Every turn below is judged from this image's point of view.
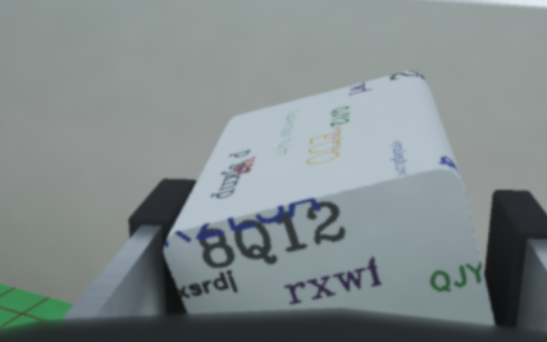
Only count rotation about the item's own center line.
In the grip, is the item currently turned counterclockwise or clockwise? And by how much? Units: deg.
counterclockwise, 17°
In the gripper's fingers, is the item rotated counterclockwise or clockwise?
counterclockwise
